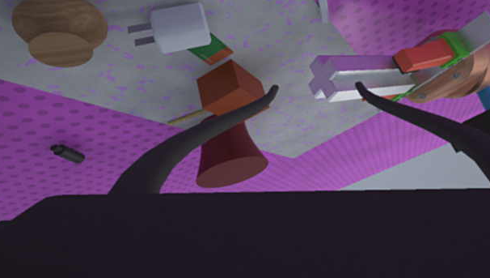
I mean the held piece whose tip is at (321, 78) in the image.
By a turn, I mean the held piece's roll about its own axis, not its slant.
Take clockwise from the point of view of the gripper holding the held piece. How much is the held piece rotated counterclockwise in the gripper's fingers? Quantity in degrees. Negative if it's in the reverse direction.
-6
